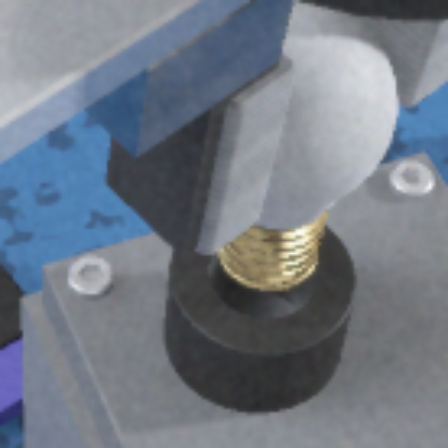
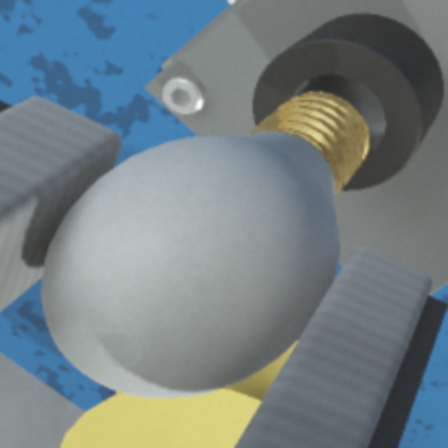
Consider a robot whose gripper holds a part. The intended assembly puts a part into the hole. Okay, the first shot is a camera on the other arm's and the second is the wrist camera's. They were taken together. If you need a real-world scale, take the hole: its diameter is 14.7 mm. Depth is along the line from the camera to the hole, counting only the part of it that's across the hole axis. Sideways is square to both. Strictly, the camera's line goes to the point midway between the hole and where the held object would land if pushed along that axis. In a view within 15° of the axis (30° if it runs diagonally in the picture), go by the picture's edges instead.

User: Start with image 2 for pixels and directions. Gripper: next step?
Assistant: It's lined up and straight, so slide it straight in.
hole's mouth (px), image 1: [263, 273]
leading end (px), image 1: [267, 251]
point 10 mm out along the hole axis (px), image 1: [270, 228]
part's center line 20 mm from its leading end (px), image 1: [282, 155]
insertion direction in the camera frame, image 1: [-0.09, 0.62, 0.78]
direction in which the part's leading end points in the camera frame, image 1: [-0.09, 0.62, 0.78]
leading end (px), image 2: [323, 133]
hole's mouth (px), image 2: [337, 118]
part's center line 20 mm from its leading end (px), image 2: [254, 207]
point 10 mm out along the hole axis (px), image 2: [309, 148]
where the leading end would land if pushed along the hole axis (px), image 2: [337, 118]
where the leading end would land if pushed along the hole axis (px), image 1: [263, 273]
